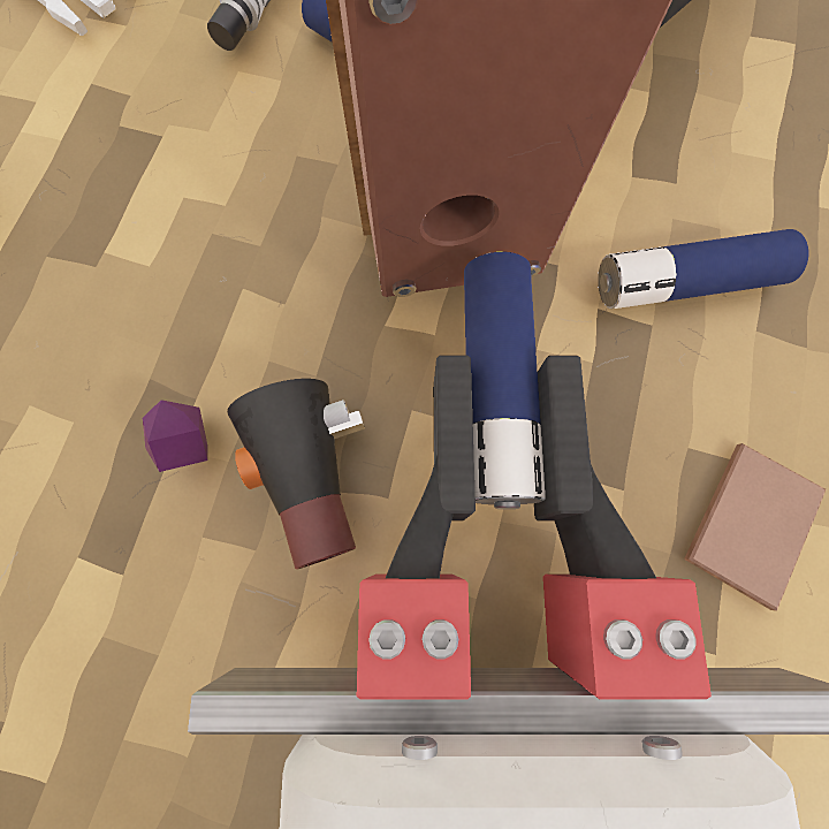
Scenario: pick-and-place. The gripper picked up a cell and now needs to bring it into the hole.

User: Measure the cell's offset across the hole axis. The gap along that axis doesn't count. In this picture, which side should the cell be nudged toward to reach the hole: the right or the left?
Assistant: It should be nudged toward the left.
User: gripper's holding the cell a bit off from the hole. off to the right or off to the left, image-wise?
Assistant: to the right
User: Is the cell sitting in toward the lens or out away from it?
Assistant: out
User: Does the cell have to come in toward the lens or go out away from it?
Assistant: in
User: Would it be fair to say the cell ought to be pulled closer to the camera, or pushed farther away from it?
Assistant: pulled
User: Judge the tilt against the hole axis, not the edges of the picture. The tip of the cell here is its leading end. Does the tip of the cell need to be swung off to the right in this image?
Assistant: No.
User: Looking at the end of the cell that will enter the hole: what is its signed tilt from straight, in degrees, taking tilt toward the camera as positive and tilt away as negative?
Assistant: -4°
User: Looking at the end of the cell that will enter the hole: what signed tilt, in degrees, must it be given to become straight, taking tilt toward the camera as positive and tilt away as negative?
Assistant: 4°
